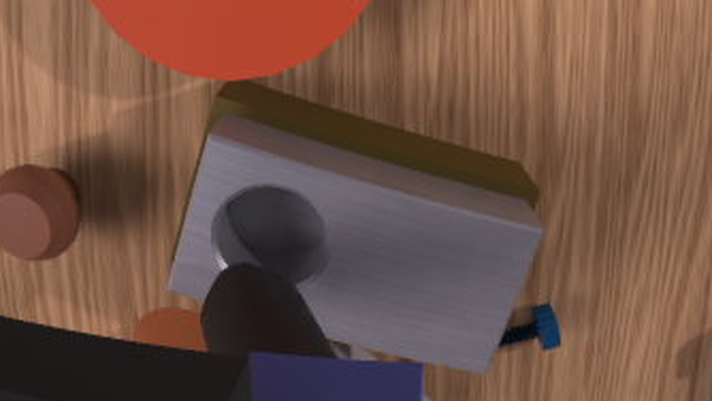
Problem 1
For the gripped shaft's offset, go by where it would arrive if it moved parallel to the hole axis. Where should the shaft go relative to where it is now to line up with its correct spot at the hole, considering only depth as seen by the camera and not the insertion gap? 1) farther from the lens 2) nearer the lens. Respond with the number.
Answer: 2
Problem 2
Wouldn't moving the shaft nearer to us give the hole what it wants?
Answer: Yes
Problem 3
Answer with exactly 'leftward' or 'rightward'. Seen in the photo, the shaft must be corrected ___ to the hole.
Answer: rightward
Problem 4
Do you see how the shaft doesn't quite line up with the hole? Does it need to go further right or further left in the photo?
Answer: It needs to go further right.
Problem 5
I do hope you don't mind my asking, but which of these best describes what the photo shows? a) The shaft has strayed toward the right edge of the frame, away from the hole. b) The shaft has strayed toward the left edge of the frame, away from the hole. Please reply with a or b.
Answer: b
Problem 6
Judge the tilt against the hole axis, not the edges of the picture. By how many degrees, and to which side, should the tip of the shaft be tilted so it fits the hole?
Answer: 16° to the right
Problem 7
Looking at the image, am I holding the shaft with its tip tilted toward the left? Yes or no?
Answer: Yes
